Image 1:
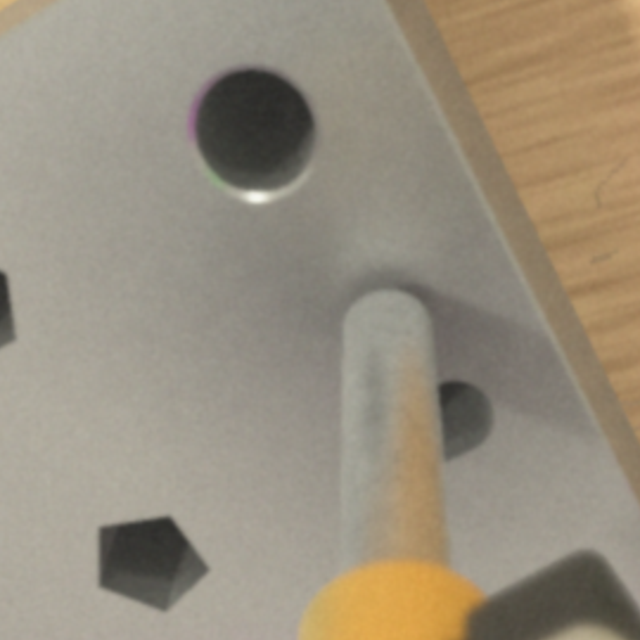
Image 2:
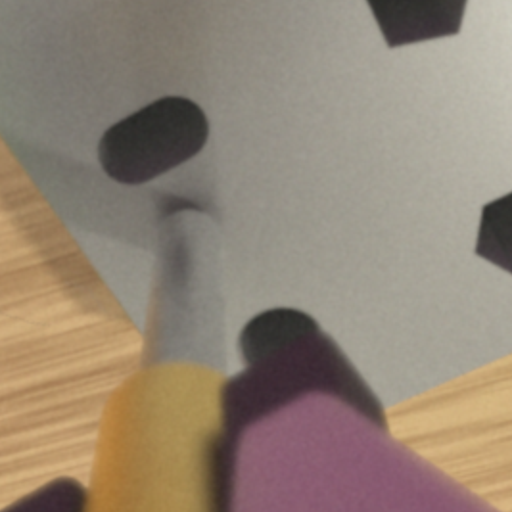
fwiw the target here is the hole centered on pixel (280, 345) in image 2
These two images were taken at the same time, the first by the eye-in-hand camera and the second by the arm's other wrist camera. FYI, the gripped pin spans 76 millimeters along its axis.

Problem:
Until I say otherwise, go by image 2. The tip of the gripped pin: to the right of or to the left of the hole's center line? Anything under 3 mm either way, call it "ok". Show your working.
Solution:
Tip at [189, 242], hole at [280, 345]
Gap along the axis ≈ 2.8 mm
Pushed straight in, it lands at [189, 231]
Its miss has a component of 80.8 px left
Scale that way ≈ 7.8 px/mm
Offset = 80.8 / 7.8 = 10.4 mm
Answer: Left
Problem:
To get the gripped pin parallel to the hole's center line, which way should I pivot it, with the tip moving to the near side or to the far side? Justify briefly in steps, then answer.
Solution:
If it were straight, the gripped pin would be seen about 28° from end-on
It's seen about 22° from end-on
Its back end leans 28 - 22 = 6° to the near side, so its tip points to the far side
Answer: Near side
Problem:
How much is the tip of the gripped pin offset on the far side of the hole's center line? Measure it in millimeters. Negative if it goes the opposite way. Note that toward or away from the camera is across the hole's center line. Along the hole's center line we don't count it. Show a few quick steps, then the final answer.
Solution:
Image 2: tip at [189, 242], hole at [280, 345]
Image 1: tip at [387, 330], hole at [254, 134]
Let g be the gap along the axis, d the offset away from image 2's camera, and s the offset to the right in image 2
s ≈ -10.4 mm
In image 2 it looks -14.0 mm out along the axis: 0.55 g + 0.83 d + 0.05 s = -14.0
In image 1 it looks 12.2 mm out along the axis: 0.29 g - 0.87 d + 0.41 s = 12.2
Solving: g = 2.7 mm, d = -18.0 mm
Answer: -18.0
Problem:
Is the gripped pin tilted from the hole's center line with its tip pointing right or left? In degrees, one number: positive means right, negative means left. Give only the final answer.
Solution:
+1
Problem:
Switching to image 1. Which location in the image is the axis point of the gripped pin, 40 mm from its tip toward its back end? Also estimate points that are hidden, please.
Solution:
[398, 607]
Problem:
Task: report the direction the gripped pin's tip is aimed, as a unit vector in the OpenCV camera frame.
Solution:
[-0.03, -0.65, 0.76]
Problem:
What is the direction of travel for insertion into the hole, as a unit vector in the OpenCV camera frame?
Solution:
[0.00, -0.58, 0.82]
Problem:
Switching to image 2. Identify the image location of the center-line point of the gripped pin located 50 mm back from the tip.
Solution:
[177, 475]
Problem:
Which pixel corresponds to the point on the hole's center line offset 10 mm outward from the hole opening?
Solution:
[287, 388]
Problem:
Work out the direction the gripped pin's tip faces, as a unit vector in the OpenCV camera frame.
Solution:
[0.03, -0.50, 0.87]
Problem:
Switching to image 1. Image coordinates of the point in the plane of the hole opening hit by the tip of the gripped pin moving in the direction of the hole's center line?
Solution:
[388, 318]
